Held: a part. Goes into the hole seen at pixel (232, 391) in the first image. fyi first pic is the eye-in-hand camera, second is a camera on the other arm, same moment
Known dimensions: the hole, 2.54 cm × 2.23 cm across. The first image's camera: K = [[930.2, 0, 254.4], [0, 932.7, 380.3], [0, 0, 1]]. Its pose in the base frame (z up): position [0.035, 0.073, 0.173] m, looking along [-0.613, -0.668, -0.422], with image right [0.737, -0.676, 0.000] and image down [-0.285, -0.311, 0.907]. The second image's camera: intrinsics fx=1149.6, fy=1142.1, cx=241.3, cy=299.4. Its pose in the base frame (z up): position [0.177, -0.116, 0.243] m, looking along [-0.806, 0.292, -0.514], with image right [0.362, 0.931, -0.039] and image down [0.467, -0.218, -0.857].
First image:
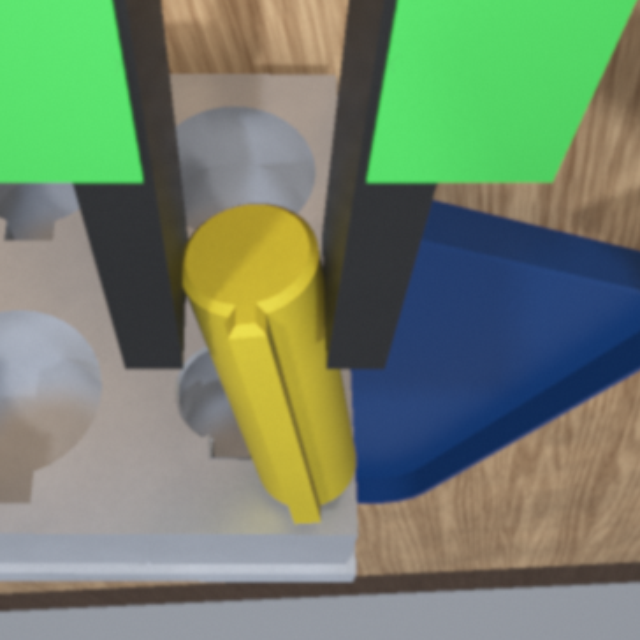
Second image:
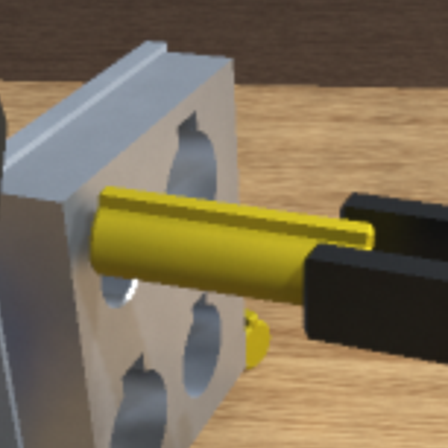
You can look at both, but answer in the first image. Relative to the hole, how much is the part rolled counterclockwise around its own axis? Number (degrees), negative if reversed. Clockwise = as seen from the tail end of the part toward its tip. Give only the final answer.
0
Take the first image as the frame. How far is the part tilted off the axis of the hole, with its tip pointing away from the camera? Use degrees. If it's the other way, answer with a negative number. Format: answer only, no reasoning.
-5
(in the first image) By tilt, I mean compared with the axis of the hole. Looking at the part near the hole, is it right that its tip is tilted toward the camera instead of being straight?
Yes
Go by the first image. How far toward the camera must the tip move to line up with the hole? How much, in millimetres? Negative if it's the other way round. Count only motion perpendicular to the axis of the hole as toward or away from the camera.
-16.0
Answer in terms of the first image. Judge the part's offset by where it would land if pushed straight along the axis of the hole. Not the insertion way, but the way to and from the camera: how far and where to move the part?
16.0 mm farther from the camera
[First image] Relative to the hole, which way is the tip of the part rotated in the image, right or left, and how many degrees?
Right, 11 degrees
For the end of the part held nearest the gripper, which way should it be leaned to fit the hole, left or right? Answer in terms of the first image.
right
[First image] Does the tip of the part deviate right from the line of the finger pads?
yes
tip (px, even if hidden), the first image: [307, 464]
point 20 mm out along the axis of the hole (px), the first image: [231, 347]
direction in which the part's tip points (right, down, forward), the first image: [0.17, 0.50, 0.85]
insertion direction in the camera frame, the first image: [-0.01, 0.42, 0.91]
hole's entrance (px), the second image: [121, 265]
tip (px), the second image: [99, 235]
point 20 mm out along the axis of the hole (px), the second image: [189, 276]
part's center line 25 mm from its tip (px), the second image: [197, 250]
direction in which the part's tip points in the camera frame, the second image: [-0.98, -0.15, 0.14]
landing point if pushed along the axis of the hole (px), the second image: [88, 233]
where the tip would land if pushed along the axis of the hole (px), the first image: [306, 469]
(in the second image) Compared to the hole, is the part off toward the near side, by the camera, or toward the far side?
Toward the near side, 21.8 mm.
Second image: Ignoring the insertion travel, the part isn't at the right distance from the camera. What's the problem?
It's too close to the camera.
